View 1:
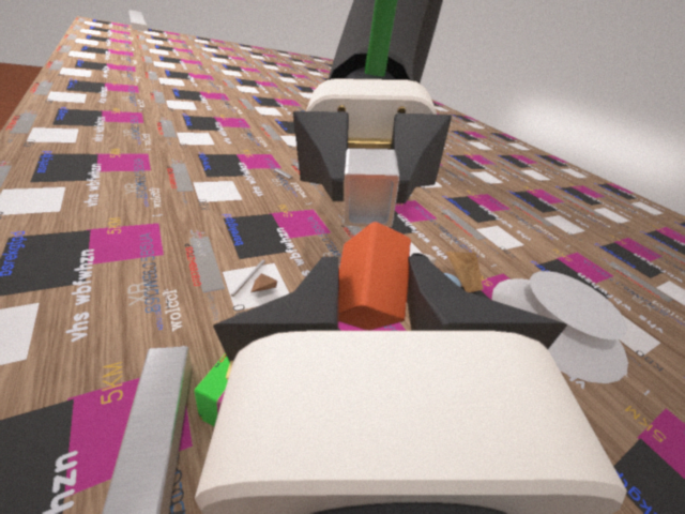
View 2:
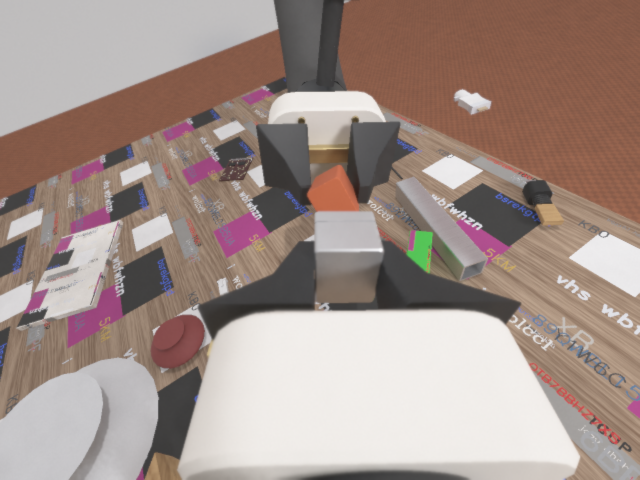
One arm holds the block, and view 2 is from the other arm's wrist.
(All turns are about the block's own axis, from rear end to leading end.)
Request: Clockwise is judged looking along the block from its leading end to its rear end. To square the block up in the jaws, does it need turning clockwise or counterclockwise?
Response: clockwise
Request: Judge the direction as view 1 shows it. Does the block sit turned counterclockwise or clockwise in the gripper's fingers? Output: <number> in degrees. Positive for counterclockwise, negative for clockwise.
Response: -29.1
